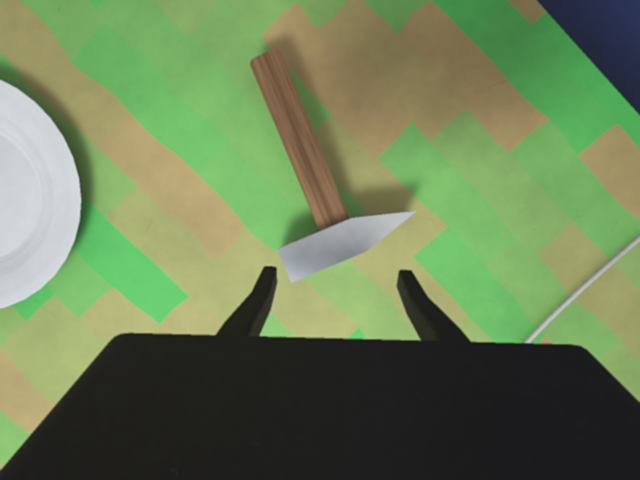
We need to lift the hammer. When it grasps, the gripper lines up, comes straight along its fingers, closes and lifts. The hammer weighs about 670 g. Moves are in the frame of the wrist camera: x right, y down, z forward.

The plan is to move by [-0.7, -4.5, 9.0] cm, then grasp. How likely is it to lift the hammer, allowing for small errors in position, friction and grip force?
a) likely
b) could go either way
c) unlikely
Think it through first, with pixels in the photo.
Open fingertips: [282, 210] and [363, 212]
Their height above the table: 1.6 cm
Way in: a finger hits the hammer at [367, 227].
Answer: c

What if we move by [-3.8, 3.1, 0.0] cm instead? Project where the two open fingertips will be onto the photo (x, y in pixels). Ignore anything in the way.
[209, 331] and [330, 334]

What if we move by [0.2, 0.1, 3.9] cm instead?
[287, 271] and [386, 274]

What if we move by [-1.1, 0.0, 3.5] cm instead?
[267, 270] and [368, 272]

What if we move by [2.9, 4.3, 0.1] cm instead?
[328, 351] and [447, 354]
